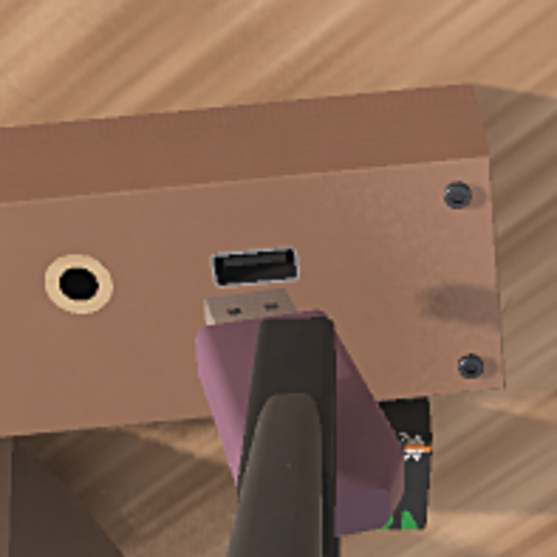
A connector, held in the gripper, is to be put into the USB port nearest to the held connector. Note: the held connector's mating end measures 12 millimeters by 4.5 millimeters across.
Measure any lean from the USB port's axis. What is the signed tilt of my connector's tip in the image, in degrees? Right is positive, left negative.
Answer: -15°
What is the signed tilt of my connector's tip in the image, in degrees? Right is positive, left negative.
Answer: -15°
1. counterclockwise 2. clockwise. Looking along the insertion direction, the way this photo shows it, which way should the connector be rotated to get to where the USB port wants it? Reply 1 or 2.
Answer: 1
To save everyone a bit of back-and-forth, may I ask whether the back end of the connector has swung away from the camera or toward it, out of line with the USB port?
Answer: Toward
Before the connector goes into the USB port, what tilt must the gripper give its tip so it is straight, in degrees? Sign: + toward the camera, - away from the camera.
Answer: +5°
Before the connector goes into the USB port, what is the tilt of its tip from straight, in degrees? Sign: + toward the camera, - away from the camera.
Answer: -5°
